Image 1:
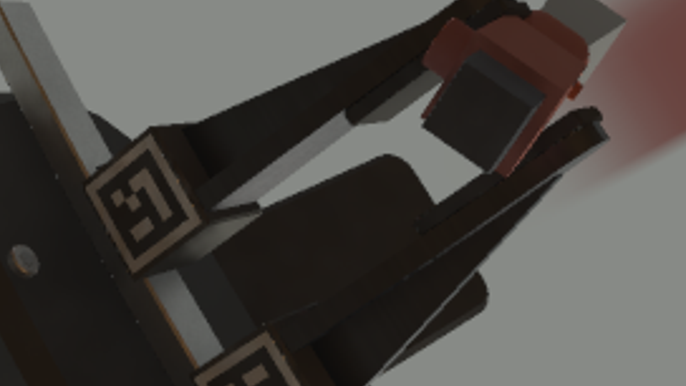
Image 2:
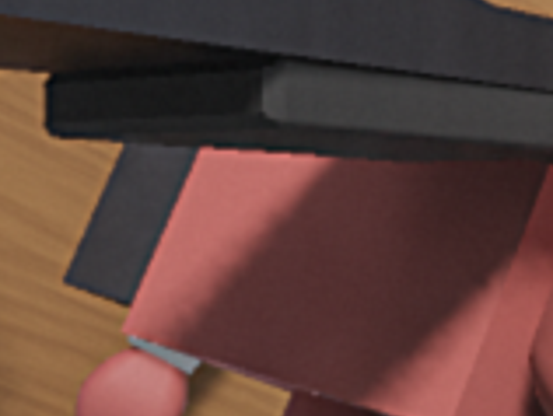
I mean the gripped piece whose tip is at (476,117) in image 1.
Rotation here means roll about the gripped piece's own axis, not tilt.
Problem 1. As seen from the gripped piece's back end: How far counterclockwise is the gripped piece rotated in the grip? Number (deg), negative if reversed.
-20

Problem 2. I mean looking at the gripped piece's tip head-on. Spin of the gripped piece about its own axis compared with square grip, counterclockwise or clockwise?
Counterclockwise

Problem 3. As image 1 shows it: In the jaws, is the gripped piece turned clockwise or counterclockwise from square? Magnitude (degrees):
Counterclockwise, 20°
